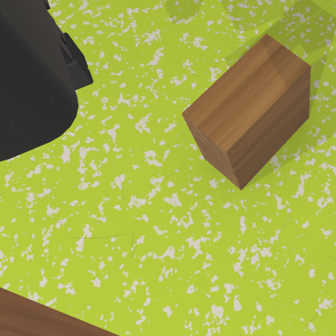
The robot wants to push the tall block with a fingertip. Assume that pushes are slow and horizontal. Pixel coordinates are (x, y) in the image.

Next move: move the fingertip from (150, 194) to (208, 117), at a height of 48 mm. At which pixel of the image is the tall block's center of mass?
(253, 115)

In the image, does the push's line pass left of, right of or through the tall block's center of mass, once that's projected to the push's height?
Left of it

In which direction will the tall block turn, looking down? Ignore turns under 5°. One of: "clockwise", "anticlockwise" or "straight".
clockwise
